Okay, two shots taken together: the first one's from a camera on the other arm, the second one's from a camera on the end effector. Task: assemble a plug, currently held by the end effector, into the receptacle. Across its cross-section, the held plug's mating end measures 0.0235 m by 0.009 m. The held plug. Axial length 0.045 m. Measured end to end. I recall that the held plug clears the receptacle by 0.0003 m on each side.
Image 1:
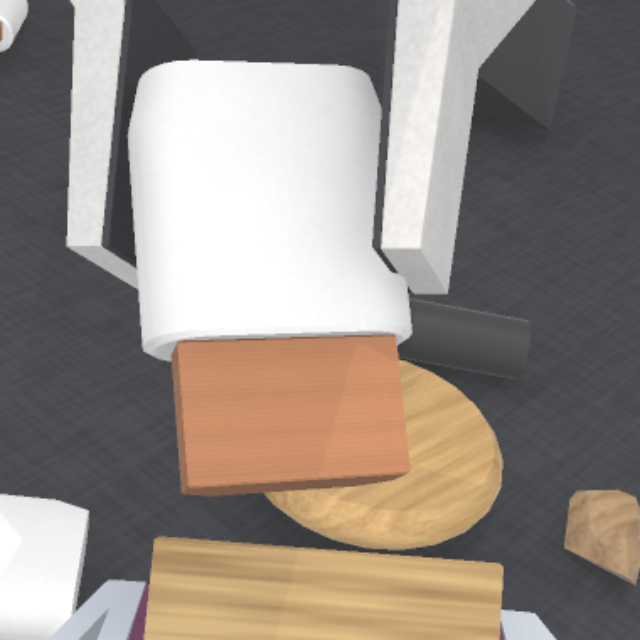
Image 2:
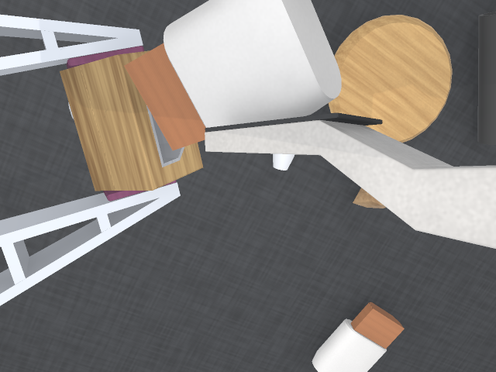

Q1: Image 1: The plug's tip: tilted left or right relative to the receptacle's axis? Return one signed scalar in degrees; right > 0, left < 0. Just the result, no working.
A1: 10

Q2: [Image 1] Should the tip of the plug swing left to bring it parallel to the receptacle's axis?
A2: Yes

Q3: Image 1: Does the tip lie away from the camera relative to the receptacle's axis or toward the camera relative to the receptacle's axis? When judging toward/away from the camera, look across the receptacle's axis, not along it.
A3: Toward

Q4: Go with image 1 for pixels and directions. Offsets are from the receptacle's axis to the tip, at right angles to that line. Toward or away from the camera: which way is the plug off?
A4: Toward the camera

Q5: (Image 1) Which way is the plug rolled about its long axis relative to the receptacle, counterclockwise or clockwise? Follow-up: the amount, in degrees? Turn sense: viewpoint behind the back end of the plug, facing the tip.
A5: Counterclockwise, 12°

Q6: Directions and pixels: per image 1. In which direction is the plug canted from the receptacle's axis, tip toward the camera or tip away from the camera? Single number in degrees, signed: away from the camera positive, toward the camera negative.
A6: -1

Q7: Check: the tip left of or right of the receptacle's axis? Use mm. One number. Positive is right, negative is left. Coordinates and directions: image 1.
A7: -4

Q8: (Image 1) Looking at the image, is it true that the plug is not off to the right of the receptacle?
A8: Yes

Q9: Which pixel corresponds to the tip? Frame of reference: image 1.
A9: (293, 486)

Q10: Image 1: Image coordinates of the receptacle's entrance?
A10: (327, 554)

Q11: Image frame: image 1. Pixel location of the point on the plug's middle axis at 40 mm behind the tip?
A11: (260, 131)

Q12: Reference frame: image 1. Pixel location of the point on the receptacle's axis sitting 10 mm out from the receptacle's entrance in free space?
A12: (334, 465)

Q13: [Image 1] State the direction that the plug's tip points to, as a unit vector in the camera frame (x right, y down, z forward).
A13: [0.10, 0.98, -0.16]

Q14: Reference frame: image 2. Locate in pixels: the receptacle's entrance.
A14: (165, 116)

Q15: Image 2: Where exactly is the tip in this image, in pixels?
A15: (159, 102)

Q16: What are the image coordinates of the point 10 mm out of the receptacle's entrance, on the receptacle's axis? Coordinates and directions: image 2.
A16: (191, 112)

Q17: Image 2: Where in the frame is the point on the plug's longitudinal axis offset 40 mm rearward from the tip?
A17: (288, 44)

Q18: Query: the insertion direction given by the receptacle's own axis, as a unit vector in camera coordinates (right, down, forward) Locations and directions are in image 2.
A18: [-0.80, 0.01, 0.60]

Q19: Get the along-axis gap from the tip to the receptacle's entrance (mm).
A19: 7 mm

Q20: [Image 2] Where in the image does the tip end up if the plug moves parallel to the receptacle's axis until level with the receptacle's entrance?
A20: (142, 105)

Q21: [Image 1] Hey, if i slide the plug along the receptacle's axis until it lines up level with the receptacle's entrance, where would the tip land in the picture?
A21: (287, 548)

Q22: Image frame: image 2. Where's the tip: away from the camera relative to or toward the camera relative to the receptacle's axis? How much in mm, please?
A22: Toward, 7 mm
